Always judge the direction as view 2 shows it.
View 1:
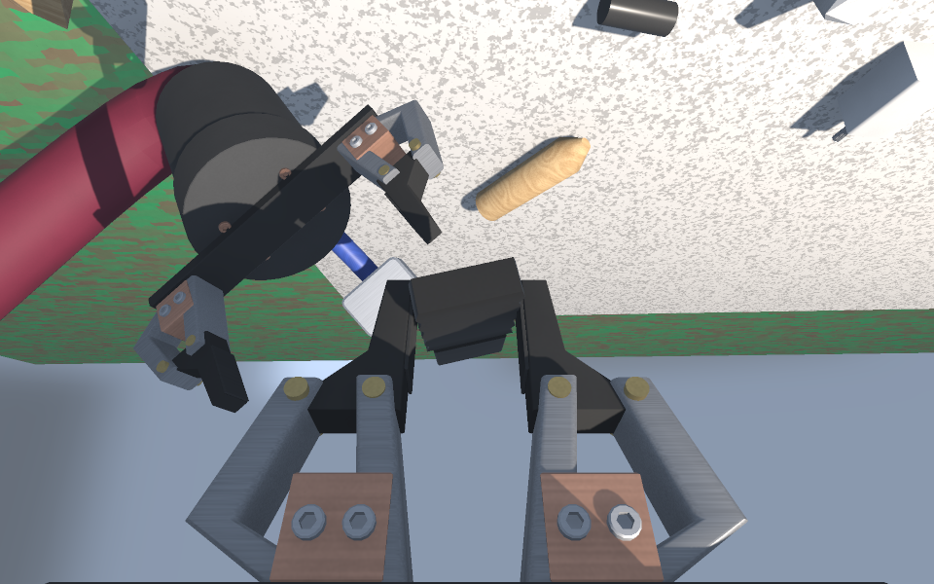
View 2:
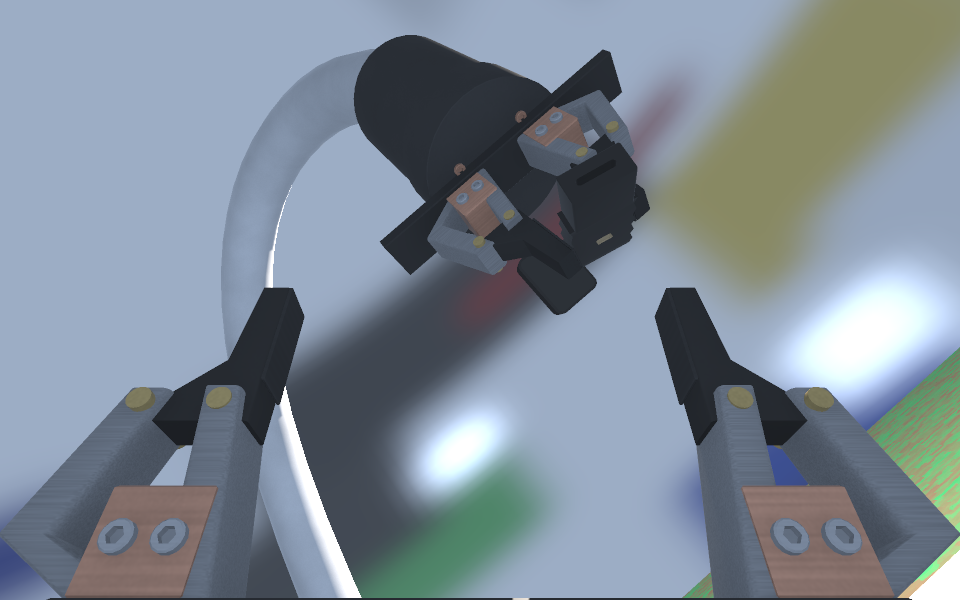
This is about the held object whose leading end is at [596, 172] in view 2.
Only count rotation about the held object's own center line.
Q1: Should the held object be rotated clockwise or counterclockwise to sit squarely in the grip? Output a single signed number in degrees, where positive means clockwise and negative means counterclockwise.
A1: -13

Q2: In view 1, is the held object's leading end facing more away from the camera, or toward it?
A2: away
